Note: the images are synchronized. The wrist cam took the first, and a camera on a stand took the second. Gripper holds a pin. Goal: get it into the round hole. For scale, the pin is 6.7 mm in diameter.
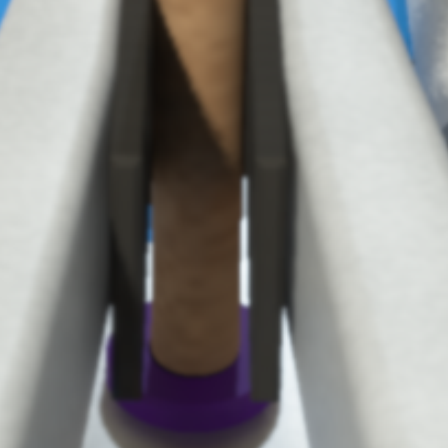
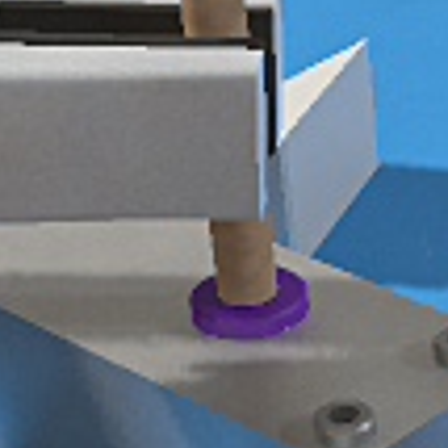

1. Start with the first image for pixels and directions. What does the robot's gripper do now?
It's lined up and straight, so slide it straight in.
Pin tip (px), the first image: [195, 344]
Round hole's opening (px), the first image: [193, 346]
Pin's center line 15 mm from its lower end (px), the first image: [197, 180]
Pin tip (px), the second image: [247, 291]
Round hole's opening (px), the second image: [248, 291]
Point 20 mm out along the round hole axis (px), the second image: [228, 131]
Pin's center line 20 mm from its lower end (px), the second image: [228, 130]
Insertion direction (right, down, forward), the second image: [0.10, 0.89, 0.44]
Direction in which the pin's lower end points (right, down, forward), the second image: [0.10, 0.89, 0.44]
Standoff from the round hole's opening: 0.2 mm
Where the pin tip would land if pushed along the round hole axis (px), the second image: [248, 292]
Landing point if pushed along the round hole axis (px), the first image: [195, 346]
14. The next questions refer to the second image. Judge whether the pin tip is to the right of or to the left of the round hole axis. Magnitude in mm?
0.0 mm
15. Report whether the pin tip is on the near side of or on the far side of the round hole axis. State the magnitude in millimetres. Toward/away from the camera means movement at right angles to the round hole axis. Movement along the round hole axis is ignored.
0.1 mm to the near side
